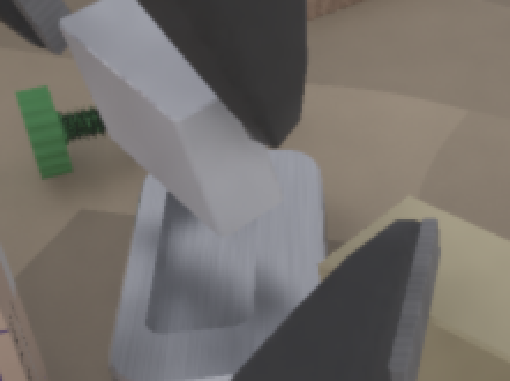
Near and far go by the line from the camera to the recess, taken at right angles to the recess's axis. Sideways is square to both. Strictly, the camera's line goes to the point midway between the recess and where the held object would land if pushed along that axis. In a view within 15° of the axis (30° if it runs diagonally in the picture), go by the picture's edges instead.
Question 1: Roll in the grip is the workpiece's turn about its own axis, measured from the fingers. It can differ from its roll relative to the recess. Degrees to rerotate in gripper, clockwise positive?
-17°
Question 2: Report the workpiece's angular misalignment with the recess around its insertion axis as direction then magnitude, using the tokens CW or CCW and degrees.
CCW 34
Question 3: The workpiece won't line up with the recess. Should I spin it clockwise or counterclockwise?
Spin it 34° clockwise.
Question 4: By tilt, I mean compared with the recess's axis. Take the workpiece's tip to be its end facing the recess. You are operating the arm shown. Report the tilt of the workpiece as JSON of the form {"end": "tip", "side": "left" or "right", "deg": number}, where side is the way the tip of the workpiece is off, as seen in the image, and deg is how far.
{"end": "tip", "side": "right", "deg": 8}
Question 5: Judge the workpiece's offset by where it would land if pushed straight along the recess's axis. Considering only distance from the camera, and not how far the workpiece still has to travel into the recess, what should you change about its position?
Move it closer to the camera
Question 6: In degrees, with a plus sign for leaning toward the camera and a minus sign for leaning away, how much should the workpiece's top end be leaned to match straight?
-5°
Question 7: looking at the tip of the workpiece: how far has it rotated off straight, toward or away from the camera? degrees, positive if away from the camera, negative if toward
+5°
